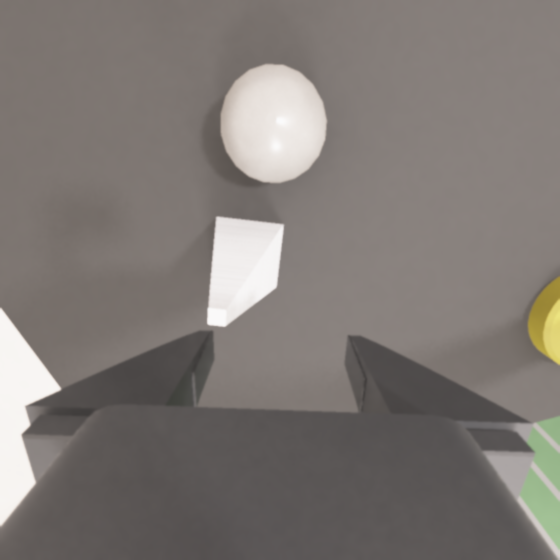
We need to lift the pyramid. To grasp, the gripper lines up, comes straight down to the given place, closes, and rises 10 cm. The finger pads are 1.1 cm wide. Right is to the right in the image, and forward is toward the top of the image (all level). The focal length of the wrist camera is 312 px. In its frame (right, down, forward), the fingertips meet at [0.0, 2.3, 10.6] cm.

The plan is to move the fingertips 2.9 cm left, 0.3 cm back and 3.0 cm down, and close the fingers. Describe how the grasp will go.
The fingers miss it, and close on air.

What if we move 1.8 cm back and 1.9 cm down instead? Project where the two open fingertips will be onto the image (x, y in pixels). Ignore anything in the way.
[226, 358] and [334, 362]

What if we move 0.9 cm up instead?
[207, 361] and [351, 365]

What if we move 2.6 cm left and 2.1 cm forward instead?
[129, 286] and [269, 290]

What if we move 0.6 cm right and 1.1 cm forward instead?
[229, 315] and [365, 320]
